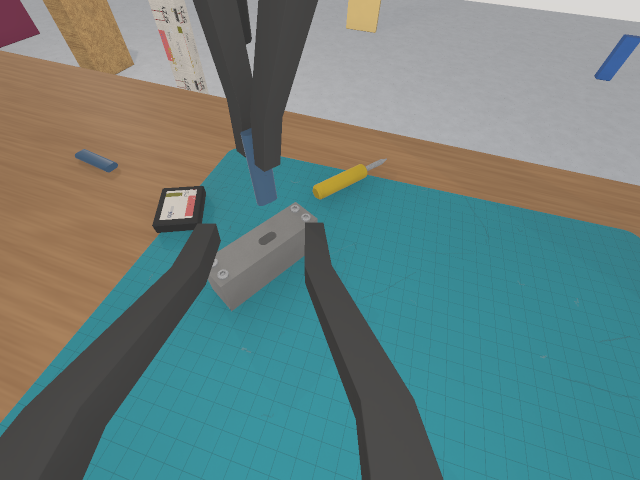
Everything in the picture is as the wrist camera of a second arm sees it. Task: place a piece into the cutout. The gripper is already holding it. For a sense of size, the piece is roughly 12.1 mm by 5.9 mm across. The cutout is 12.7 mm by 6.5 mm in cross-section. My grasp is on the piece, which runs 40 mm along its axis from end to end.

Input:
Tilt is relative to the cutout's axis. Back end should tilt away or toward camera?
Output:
toward

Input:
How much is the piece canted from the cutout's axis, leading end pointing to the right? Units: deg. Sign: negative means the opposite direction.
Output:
+2

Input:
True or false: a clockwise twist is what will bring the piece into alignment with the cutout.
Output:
False

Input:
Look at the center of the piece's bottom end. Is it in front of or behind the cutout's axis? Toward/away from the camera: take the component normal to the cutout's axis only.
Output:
behind

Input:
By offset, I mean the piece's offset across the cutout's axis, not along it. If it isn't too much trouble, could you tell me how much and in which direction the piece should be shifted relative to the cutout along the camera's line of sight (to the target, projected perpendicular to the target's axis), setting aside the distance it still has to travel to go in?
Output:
2.2 mm toward the camera

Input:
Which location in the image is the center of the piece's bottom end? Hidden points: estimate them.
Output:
[267, 200]

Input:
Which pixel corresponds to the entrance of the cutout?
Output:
[267, 238]

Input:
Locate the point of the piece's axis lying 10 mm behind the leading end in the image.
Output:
[264, 185]

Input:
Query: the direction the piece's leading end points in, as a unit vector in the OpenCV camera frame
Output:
[0.02, 0.68, 0.73]

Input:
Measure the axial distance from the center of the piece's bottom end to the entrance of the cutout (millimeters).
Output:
30.1

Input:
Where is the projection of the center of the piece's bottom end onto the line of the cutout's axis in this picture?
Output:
[261, 203]

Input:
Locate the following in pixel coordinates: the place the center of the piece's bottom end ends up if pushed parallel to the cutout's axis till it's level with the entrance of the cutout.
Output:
[272, 234]

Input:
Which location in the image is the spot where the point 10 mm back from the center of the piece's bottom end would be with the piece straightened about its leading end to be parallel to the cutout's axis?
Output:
[265, 186]
